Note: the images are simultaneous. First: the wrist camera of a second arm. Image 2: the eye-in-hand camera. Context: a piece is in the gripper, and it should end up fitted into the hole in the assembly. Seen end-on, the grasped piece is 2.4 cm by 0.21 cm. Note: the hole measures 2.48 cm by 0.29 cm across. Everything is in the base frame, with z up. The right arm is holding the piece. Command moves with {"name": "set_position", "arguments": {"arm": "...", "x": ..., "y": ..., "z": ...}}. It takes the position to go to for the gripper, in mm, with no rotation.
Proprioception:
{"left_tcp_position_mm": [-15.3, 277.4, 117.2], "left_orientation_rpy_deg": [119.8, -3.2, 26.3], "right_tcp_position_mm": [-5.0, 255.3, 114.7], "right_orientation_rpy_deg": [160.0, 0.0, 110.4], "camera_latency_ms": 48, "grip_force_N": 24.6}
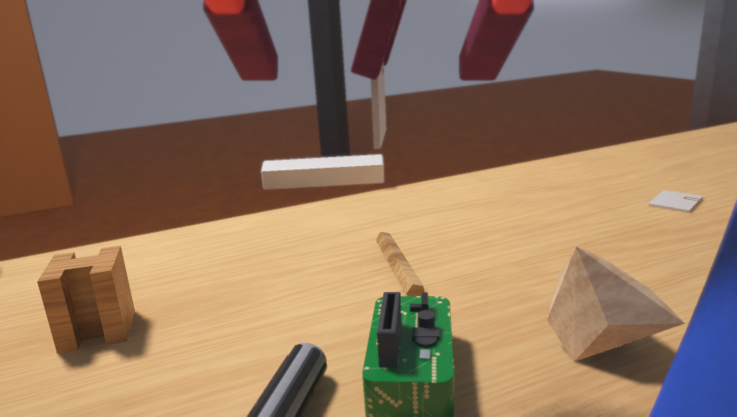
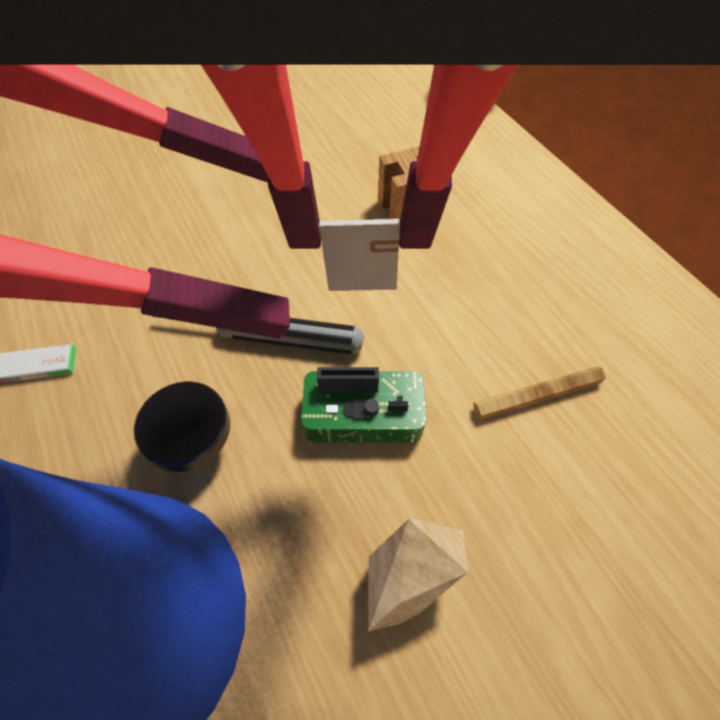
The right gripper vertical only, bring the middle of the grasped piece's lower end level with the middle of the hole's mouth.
{"name": "set_position", "arguments": {"arm": "right", "x": -5.0, "y": 255.3, "z": 54.3}}

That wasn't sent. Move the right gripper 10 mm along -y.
{"name": "set_position", "arguments": {"arm": "right", "x": -5.0, "y": 245.3, "z": 114.7}}
